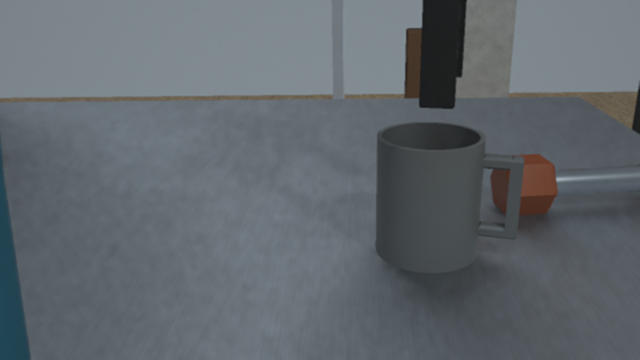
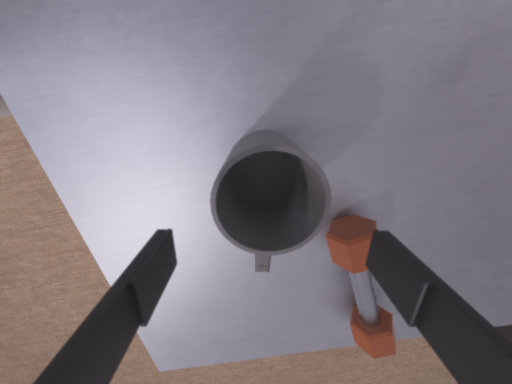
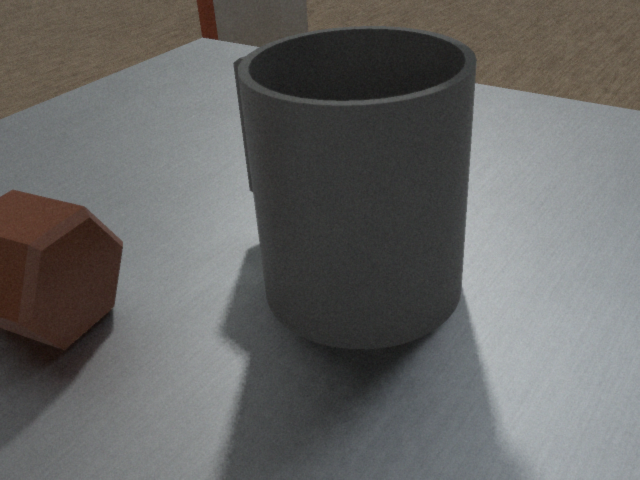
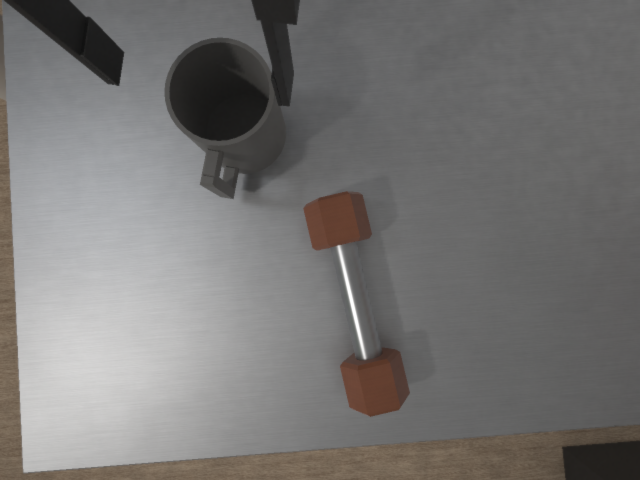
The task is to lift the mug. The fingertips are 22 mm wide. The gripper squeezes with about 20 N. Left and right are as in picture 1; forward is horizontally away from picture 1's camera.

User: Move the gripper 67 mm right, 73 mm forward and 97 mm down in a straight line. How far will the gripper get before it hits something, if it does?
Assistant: About 49 mm
